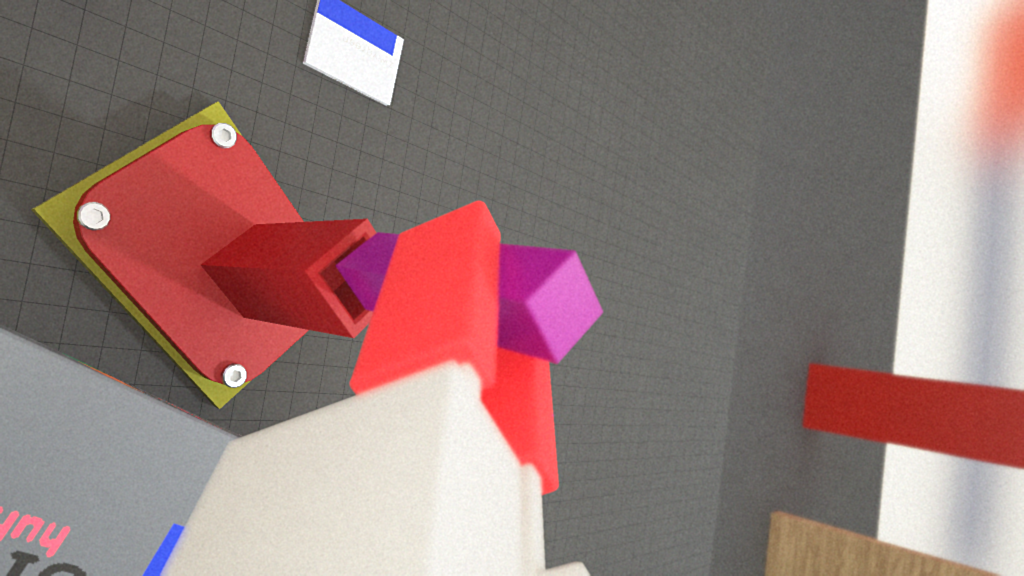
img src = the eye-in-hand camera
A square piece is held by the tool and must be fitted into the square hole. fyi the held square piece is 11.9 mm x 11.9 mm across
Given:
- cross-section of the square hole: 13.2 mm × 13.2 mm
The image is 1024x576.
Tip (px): [371, 270]
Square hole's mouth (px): [360, 278]
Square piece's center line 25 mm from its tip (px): [437, 283]
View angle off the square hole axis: 33 deg
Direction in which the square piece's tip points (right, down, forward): [-0.65, -0.11, 0.75]
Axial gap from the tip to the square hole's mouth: 4.0 mm
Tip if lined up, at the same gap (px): [370, 278]
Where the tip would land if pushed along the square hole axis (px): [360, 270]
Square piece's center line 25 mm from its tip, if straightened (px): [446, 274]
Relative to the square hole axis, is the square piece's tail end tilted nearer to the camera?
Yes
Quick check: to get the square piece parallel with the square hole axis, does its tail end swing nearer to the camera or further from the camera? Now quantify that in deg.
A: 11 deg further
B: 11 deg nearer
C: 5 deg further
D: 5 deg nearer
C
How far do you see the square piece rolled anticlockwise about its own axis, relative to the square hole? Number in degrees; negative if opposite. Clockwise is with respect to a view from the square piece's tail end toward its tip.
0
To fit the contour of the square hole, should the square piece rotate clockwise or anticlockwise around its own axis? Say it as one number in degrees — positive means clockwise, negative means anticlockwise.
0
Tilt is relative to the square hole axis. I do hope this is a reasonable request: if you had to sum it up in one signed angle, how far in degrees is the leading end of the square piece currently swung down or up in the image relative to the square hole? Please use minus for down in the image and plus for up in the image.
+4°
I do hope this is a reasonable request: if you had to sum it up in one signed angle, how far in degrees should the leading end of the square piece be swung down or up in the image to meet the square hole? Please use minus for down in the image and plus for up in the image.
-4°
